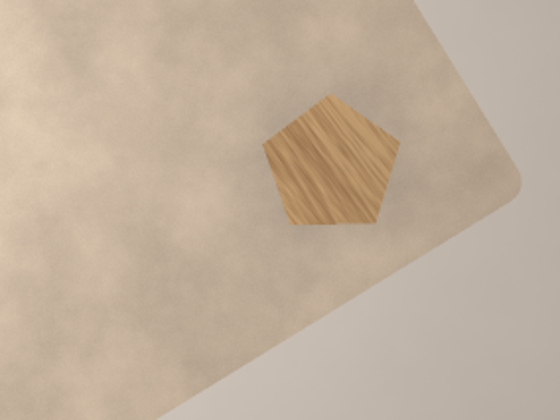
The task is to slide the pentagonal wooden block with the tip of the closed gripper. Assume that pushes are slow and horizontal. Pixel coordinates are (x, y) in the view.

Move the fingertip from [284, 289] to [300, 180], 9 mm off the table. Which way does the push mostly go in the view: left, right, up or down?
up

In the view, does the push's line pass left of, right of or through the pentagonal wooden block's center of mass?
Left of it

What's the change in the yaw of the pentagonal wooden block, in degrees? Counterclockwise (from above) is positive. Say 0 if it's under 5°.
-33
